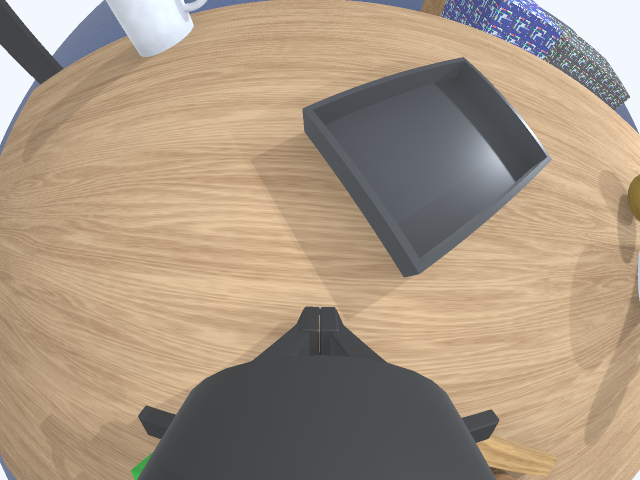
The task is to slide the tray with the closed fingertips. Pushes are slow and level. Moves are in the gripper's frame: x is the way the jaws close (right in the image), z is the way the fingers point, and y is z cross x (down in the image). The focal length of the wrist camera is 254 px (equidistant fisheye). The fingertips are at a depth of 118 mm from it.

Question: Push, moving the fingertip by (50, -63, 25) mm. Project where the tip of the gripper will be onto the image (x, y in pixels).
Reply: (412, 198)

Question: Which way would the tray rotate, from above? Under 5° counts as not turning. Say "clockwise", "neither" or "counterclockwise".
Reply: neither

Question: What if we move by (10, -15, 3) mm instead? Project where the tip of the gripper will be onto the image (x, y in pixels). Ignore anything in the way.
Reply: (341, 296)
